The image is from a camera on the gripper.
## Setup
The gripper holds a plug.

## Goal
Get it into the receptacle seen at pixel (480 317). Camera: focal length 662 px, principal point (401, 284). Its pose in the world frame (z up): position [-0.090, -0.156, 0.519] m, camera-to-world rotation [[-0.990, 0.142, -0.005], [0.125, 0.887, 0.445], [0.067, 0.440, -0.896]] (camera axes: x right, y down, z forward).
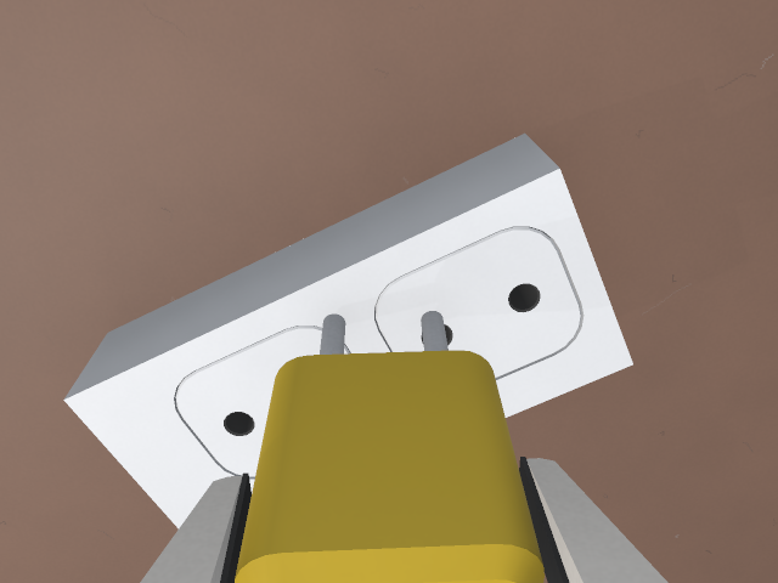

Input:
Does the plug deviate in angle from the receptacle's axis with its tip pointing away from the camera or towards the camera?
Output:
towards

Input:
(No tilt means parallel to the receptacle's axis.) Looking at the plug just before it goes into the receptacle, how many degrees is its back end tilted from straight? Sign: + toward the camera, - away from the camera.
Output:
-4°

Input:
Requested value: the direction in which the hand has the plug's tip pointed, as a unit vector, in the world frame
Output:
[-0.04, -0.07, -1.00]

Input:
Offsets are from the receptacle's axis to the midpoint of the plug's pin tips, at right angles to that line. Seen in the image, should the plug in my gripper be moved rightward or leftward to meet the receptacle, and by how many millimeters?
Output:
Rightward, 18.8 mm

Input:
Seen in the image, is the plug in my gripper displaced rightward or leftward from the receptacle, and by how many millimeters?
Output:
Leftward, 18.8 mm

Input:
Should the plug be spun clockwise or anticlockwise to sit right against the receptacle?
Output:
anticlockwise

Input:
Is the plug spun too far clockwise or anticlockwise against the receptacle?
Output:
clockwise

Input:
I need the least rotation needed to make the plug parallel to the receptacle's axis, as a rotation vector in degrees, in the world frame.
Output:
[4, -2, 0]

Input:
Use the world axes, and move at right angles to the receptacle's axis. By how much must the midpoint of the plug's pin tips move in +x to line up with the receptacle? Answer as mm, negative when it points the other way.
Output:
-19.2

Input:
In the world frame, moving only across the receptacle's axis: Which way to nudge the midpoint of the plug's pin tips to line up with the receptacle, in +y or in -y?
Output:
+y

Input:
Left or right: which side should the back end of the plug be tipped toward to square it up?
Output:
Right

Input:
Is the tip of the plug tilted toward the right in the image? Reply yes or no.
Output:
yes

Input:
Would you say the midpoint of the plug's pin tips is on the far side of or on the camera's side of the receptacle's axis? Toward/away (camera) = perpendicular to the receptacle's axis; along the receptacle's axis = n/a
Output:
camera's side

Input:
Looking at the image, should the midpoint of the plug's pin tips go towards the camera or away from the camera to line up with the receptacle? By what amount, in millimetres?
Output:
5.1 mm away
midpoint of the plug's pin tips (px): (383, 320)
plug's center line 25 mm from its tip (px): (385, 405)
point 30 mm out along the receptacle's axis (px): (513, 408)
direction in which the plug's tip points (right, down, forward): [-0.04, -0.51, 0.86]
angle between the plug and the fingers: 5°
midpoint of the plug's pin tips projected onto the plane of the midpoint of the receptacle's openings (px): (382, 316)
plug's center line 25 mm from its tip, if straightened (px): (389, 395)
